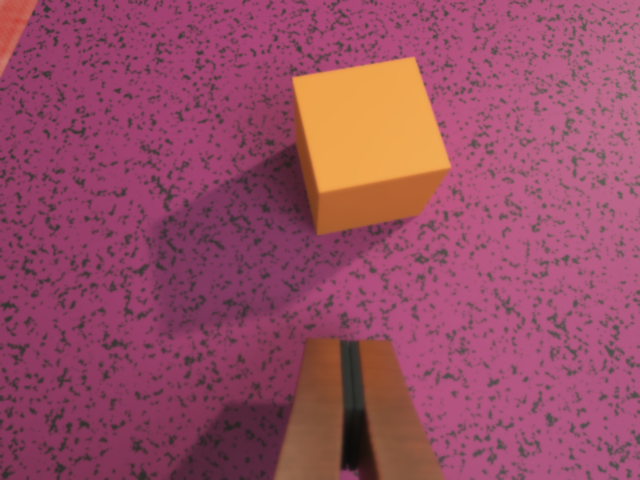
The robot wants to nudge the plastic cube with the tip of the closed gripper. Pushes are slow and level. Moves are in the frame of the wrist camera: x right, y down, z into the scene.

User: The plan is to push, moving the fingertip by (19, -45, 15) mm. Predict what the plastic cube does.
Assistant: It slides, and turns counterclockwise by about 20° (seen from above).

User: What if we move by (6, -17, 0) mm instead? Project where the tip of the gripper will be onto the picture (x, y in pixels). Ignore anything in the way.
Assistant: (372, 302)

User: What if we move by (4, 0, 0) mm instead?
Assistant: (364, 370)

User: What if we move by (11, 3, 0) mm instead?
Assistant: (391, 380)
